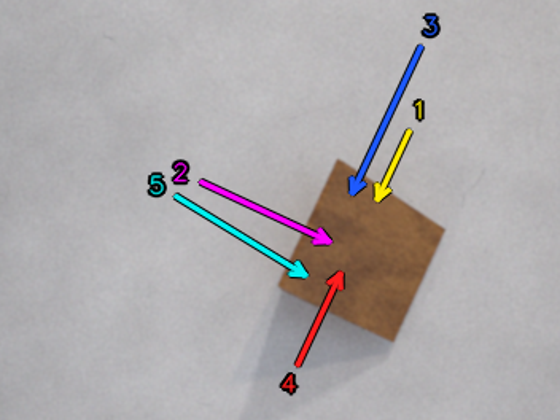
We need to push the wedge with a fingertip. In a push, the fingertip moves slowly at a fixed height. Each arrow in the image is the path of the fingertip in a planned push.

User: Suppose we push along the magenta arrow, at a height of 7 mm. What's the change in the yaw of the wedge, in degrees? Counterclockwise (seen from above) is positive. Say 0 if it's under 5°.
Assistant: 0
